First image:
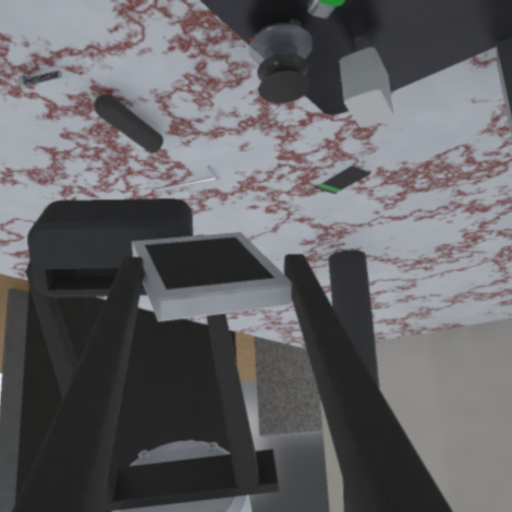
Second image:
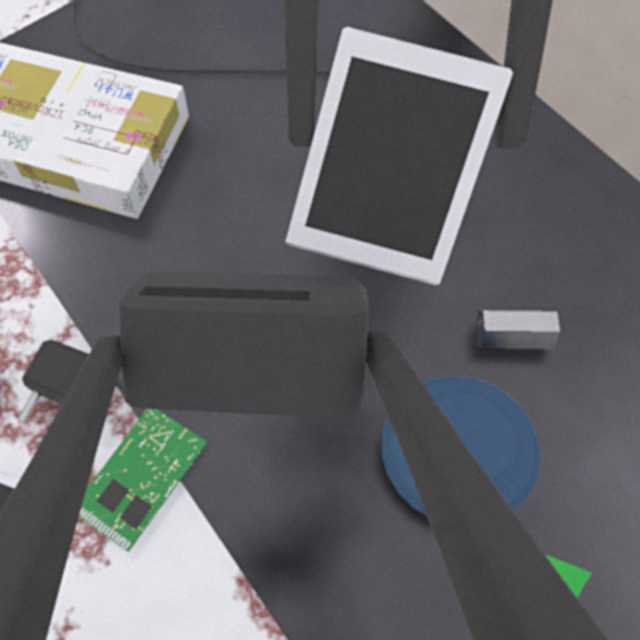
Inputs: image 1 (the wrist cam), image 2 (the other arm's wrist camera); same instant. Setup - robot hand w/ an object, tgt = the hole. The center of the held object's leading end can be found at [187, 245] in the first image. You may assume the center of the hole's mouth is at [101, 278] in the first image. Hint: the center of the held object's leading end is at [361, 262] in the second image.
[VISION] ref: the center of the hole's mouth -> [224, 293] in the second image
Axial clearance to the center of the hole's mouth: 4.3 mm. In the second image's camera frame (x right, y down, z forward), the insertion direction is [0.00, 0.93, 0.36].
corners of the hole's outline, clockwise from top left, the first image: [44, 269], [155, 267], [156, 288], [47, 290]
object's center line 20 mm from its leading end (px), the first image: [202, 267]
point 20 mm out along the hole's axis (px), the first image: [91, 307]
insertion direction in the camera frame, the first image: [-0.02, -0.45, 0.89]
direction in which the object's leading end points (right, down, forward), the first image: [-0.25, -0.39, 0.89]
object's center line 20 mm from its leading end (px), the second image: [388, 174]
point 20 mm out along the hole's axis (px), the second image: [223, 198]
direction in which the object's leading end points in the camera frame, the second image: [-0.24, 0.91, 0.32]
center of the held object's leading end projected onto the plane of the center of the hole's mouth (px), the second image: [359, 281]
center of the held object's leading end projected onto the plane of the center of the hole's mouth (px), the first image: [187, 240]
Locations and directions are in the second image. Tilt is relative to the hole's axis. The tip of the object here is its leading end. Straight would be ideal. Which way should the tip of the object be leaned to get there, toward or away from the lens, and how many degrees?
Away from the lens, 2.4°
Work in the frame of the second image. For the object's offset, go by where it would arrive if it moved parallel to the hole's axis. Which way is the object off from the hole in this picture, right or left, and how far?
Right, 29.8 mm
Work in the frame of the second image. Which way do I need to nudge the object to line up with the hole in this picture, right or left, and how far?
Left, 29.8 mm
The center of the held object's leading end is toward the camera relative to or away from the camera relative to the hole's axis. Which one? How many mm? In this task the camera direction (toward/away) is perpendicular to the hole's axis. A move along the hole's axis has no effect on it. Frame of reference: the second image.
12.0 mm away
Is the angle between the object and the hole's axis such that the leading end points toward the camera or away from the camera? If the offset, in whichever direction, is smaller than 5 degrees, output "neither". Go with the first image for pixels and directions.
away
